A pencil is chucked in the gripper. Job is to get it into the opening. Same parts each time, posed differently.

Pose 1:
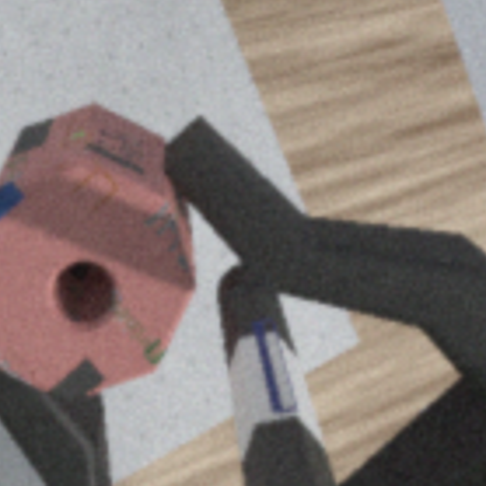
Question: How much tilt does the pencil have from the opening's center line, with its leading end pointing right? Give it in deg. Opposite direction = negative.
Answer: 0.1
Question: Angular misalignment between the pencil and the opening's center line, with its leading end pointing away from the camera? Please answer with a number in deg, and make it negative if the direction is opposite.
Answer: 3.4
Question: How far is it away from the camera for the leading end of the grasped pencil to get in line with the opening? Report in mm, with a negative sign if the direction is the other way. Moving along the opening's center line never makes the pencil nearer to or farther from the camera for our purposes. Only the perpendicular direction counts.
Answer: 1.2
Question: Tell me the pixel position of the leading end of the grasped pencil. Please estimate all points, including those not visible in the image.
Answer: [246, 290]

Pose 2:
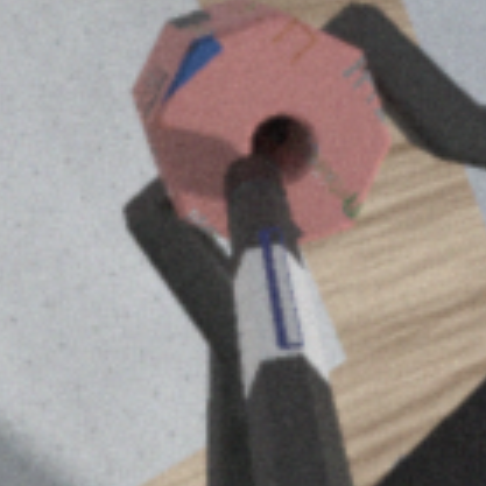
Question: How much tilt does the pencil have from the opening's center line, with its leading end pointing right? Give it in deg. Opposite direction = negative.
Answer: 5.7
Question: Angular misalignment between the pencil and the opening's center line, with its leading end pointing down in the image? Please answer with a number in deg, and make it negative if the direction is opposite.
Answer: -9.8
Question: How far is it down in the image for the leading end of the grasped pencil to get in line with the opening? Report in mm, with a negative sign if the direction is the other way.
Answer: -3.8
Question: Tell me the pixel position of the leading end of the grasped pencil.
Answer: [252, 180]

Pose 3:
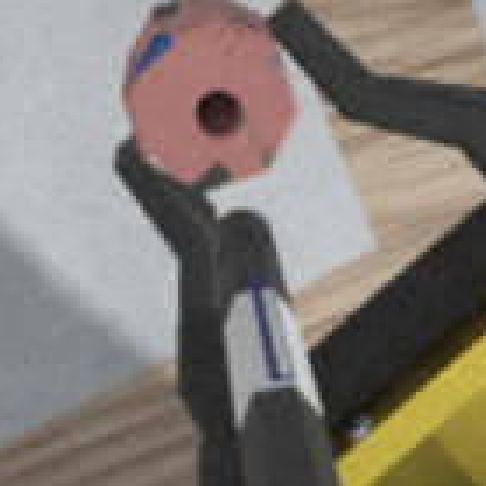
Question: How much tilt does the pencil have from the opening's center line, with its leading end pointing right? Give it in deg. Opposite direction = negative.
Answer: 0.0
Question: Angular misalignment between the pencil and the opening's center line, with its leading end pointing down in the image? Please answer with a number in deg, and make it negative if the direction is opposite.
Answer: 0.0
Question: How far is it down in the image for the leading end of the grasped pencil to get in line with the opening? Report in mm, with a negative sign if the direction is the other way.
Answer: 0.0
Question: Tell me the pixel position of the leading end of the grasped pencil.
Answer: [242, 235]
